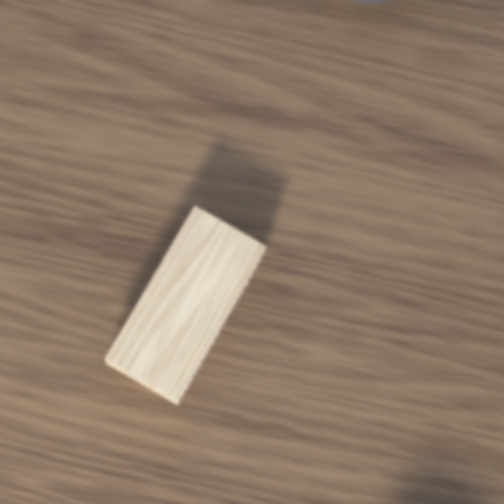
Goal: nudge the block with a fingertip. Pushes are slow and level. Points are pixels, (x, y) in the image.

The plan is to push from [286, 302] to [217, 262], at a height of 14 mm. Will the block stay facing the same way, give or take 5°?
No

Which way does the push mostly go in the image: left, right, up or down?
left
